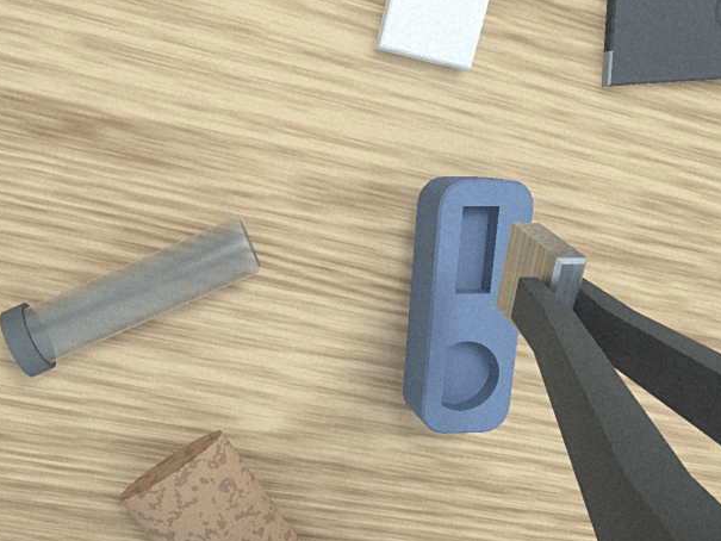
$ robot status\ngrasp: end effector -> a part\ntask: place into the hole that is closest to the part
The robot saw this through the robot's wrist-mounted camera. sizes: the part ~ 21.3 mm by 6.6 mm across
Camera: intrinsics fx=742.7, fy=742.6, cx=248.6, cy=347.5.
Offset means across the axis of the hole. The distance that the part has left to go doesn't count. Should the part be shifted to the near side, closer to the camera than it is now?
No

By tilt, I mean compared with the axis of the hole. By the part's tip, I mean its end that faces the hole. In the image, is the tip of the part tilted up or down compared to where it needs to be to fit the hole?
up

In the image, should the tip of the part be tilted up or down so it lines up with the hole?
down

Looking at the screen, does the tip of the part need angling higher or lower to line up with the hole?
Lower
